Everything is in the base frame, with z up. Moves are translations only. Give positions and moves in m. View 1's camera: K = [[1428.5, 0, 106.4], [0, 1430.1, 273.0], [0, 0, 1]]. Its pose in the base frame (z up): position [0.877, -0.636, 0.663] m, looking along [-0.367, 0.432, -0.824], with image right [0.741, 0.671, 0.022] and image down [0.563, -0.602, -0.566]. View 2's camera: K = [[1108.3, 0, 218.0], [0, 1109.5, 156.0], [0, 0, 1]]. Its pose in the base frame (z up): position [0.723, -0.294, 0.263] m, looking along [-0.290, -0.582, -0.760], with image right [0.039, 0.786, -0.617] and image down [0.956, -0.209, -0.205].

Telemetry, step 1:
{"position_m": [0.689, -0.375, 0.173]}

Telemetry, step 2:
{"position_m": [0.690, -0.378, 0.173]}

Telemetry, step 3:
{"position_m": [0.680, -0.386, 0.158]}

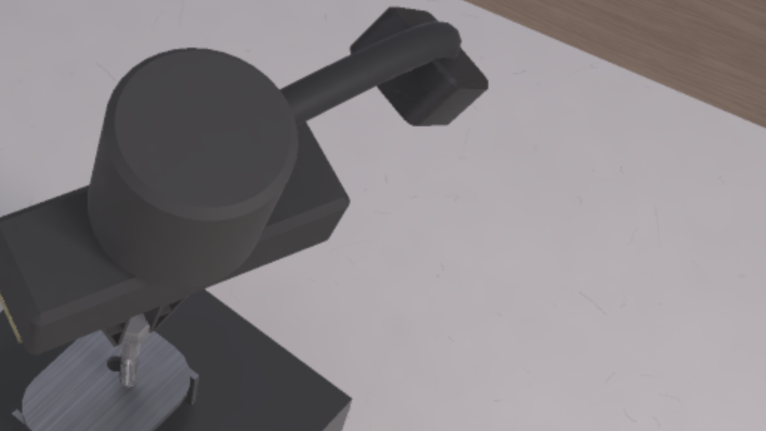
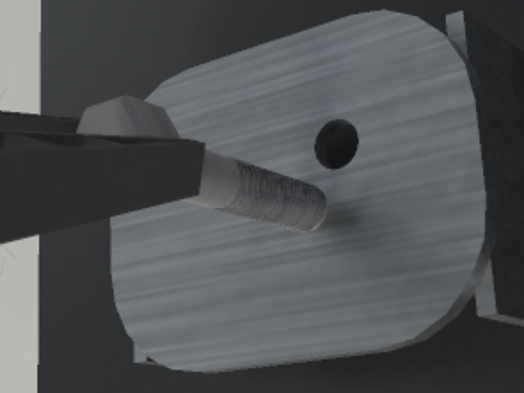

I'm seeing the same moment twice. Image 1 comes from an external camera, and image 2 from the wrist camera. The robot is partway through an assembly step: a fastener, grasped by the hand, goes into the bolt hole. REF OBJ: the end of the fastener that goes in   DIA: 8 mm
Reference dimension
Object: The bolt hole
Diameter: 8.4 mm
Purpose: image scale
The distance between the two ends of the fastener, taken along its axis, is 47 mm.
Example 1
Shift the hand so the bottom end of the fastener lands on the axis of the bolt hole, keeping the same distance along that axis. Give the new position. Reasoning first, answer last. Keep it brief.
Now at [0.680, -0.386, 0.158]
Move by [-0.011, 0.004, 0.000]
x: 0.680 - 0.011 = 0.669
y: -0.386 + 0.004 = -0.382
z: 0.158 + 0.000 = 0.158
So: [0.669, -0.382, 0.158]
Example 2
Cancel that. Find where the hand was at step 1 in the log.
[0.689, -0.375, 0.173]
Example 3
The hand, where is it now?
[0.680, -0.386, 0.158]
